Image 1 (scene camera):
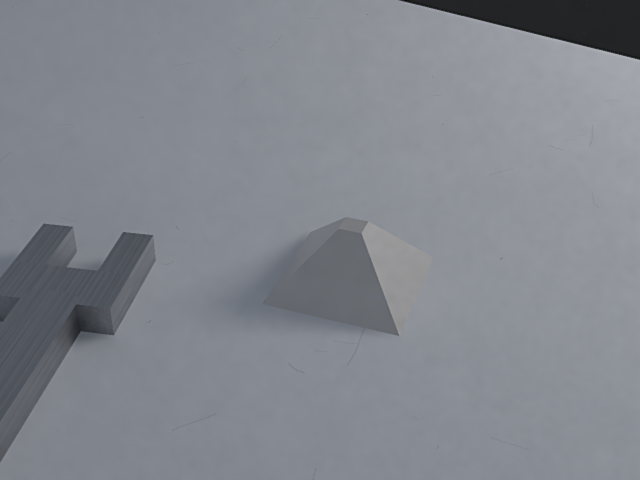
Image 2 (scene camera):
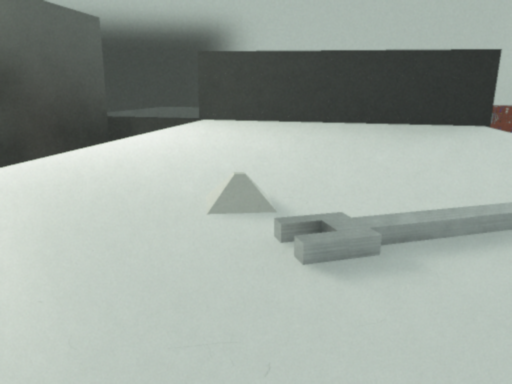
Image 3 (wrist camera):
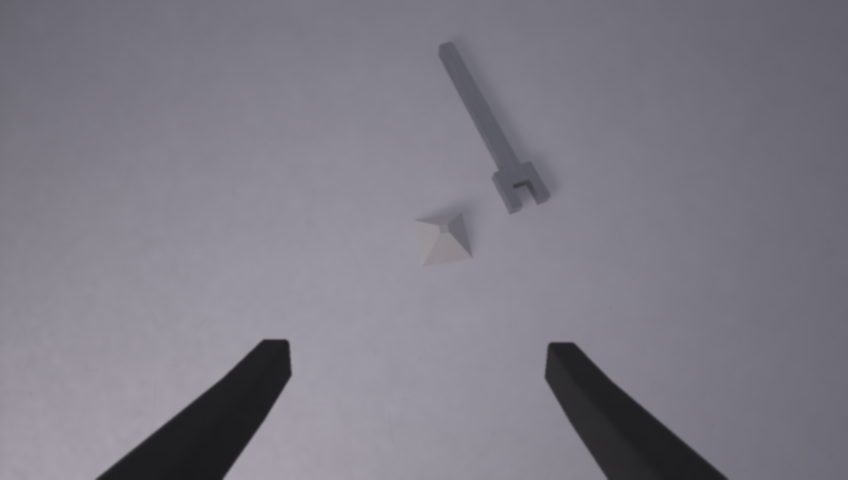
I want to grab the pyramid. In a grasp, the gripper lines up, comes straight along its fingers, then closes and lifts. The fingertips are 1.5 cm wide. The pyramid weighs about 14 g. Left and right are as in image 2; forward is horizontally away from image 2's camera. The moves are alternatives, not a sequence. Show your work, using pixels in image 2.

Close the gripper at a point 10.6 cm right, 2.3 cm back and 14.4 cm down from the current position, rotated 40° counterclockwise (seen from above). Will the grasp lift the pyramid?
Open fingertips: [205, 173] and [279, 197]
Their height above the table: 1.3 cm
Way in: clear.
The fingers overlap it by 1.0 cm from their tips.
They meet a corner or a slope.
That's too steep for friction to hold.
Answer: No

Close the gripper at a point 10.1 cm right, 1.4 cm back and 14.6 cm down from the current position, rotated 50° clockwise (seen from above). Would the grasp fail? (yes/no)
Open fingertips: [173, 193] and [278, 176]
Their height above the table: 1.0 cm
Way in: clear.
The fingers overlap it by 0.3 cm from their tips.
They meet a corner or a slope.
That's too steep for friction to hold.
Answer: yes
